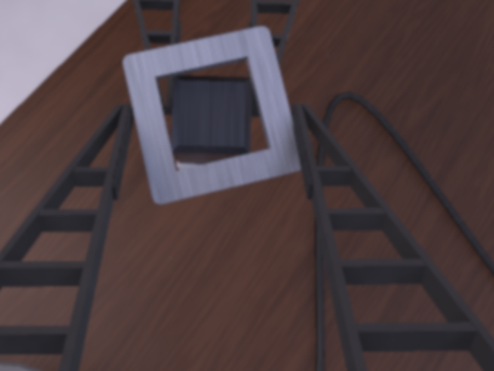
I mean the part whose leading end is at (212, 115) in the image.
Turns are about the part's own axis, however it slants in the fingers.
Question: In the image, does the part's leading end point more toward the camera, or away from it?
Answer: Away
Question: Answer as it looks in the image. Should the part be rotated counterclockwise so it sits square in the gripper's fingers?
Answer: No
